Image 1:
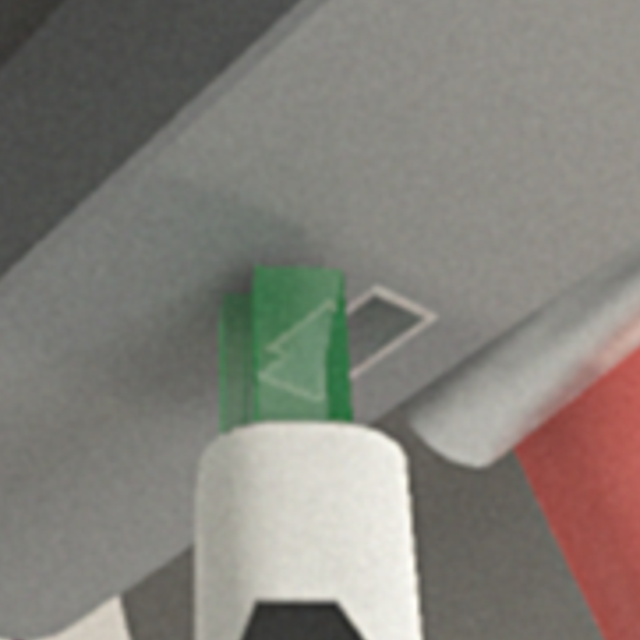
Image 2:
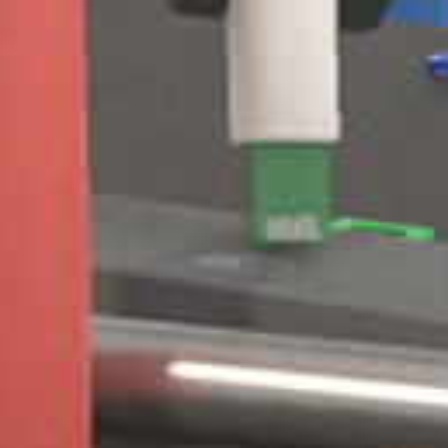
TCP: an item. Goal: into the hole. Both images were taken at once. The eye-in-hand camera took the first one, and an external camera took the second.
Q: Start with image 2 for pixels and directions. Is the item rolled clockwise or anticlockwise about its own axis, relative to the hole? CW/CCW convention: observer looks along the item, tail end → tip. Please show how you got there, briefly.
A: Across its tip, its midline runs from (250, 244) to (324, 243)
Matched to the hole, that would run from (253, 244) to (321, 242)
So it's rolled about 43° anticlockwise
=> Anticlockwise
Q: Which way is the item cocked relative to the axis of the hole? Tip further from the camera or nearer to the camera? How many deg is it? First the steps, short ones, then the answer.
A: If it were straight, the item would be seen about 77° from end-on
It's seen about 91° from end-on
Its tail end leans 91 - 77 = 14° further from the camera, so its tip points nearer to the camera
=> Nearer, 14°
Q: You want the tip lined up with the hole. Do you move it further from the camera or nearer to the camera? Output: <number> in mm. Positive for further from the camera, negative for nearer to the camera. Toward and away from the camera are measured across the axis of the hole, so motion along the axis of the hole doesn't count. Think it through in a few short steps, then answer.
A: Image 2: tip at (287, 243), hole at (244, 263)
Image 1: tip at (291, 312), hole at (345, 346)
Let g be the gap along the axis, d the offset away from image 2's camera, and s the offset to the right in image 2
s ≈ 6.3 mm
In image 2 it looks 3.2 mm out along the axis: 0.98 g + 0.22 d = 3.2
In image 1 it looks -3.0 mm across the axis (right is positive): -0.81 d + 0.58 s = -3.0
Solving: g = 1.4 mm, d = 8.2 mm
=> -8.2
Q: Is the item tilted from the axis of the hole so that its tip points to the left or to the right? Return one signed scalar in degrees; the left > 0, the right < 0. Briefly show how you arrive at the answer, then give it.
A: Tip at (287, 243)
30 mm back along its center line: (281, 45)
If it were straight, that would be at (293, 47)
The difference has a component of 11.9 px to the left
At about 6.61 px/mm, that's 11.9 / 6.61 = 1.8 mm
Its tail end leans asin(1.8 / 30) = 3° that way, so its tip points to the right
=> -3
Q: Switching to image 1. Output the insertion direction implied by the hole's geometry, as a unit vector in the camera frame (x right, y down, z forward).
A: [-0.22, -0.83, 0.52]
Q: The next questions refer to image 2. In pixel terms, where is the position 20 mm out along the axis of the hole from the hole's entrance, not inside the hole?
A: (249, 131)
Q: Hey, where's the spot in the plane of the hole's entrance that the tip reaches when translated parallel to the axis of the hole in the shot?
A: (287, 253)
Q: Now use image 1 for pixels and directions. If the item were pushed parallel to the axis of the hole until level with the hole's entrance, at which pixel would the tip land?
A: (286, 297)
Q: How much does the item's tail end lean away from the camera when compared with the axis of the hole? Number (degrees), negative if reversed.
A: -5
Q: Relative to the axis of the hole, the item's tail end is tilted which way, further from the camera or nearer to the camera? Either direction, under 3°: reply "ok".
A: Nearer
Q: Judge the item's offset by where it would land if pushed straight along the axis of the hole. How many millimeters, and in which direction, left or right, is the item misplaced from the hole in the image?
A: 3.2 mm, left
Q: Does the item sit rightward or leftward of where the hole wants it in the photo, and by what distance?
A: Leftward, 3.2 mm
